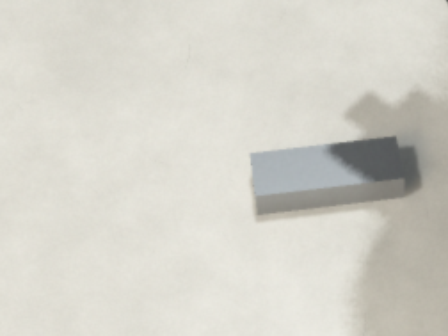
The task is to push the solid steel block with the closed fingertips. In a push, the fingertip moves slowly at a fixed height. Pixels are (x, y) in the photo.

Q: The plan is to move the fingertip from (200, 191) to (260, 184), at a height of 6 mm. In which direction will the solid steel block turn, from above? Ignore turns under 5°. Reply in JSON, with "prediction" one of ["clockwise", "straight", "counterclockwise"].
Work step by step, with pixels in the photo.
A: In the photo, it goes mostly right.
The center of mass is at (327, 175).
The push's line passes through the center of mass.
Pushing right, through the center of mass, slides it with almost no turn.
Answer: {"prediction": "straight"}
